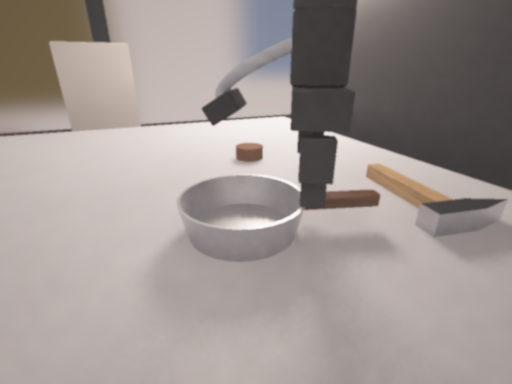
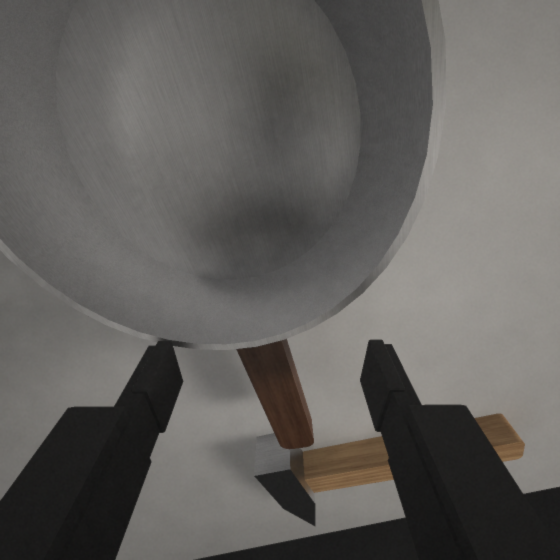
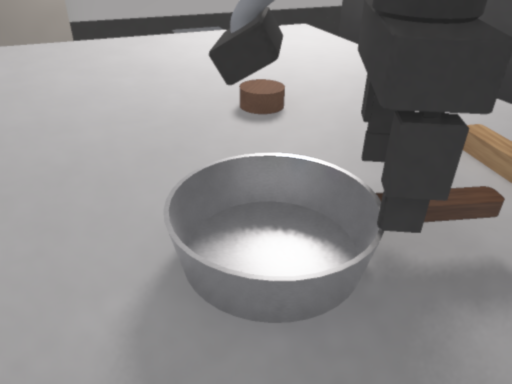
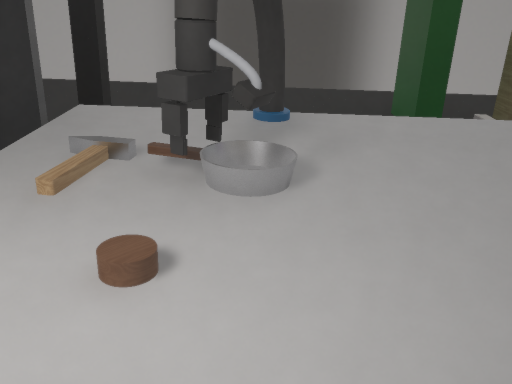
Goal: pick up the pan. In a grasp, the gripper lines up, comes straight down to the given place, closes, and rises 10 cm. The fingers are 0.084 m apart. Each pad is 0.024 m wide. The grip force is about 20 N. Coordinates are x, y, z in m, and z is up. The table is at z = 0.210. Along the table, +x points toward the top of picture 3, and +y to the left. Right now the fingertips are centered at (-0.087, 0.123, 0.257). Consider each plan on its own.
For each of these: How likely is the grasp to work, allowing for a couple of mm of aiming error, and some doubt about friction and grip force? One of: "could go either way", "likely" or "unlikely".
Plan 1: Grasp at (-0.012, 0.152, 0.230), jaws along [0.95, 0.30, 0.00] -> unlikely
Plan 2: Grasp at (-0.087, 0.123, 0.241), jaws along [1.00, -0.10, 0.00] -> unlikely
